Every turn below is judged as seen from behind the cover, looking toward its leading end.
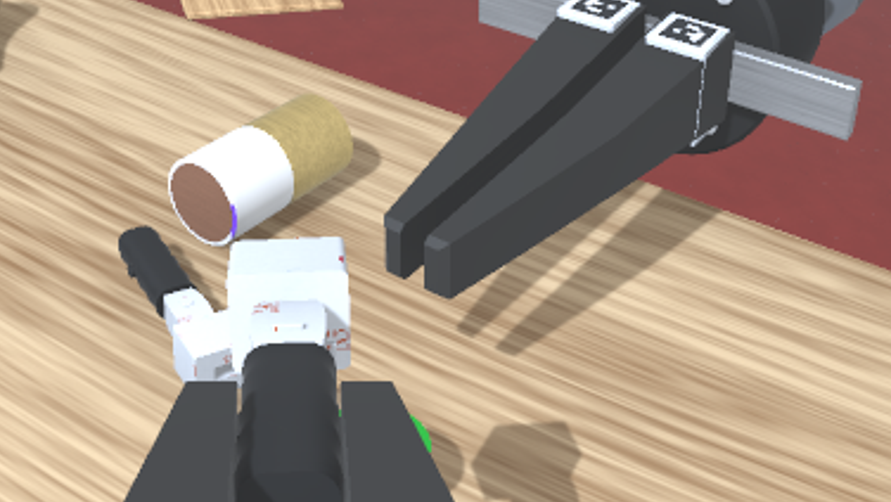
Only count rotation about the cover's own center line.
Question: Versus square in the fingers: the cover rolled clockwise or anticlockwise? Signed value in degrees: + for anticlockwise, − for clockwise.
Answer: 3
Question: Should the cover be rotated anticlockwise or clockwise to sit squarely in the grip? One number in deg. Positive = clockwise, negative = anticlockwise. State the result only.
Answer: 3
